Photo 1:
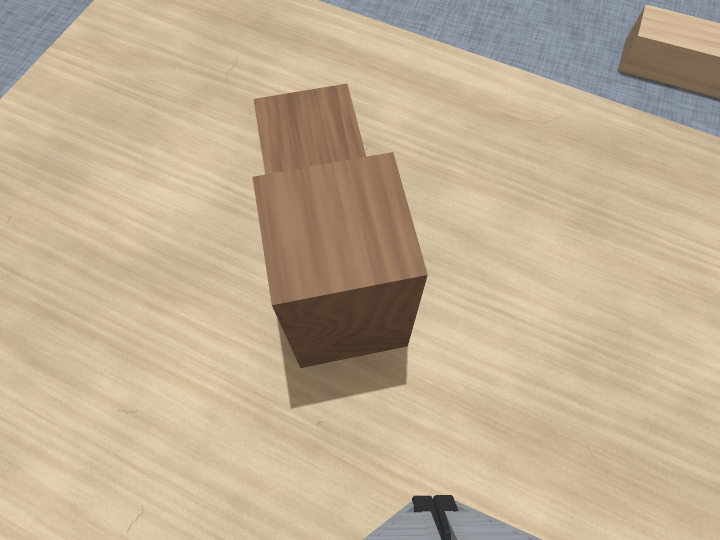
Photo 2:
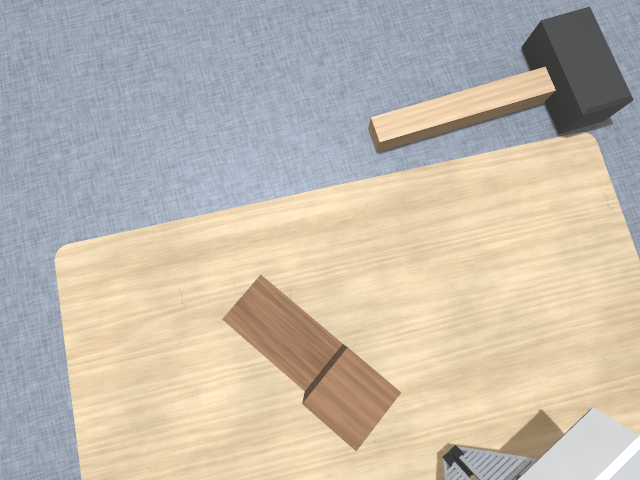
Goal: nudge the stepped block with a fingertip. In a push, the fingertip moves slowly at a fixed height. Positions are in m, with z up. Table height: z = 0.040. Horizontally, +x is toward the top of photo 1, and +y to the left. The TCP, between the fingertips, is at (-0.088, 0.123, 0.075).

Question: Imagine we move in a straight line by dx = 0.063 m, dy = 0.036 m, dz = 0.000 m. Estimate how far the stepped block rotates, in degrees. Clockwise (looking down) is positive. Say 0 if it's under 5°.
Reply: 9
